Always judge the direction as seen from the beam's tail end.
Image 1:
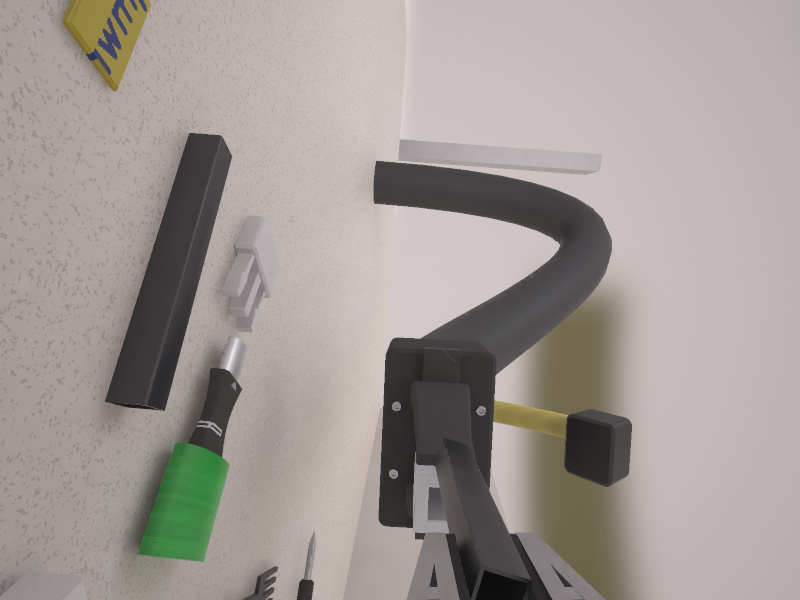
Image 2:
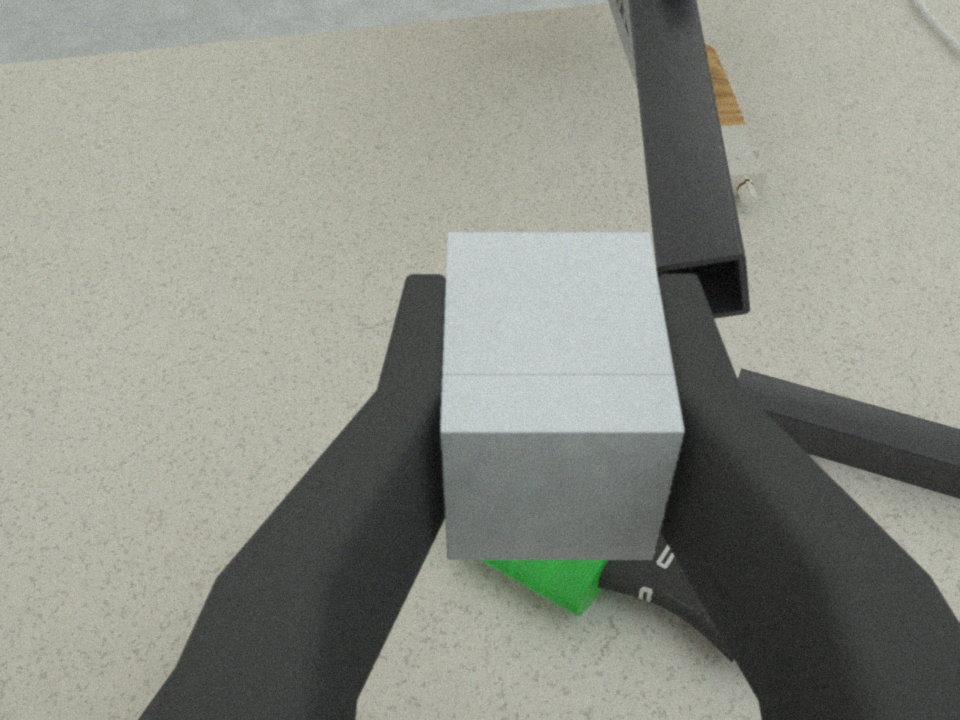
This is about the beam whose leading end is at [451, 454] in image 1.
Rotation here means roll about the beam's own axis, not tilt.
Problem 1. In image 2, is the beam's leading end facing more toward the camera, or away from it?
Toward

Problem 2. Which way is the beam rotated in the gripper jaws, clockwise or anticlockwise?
Clockwise
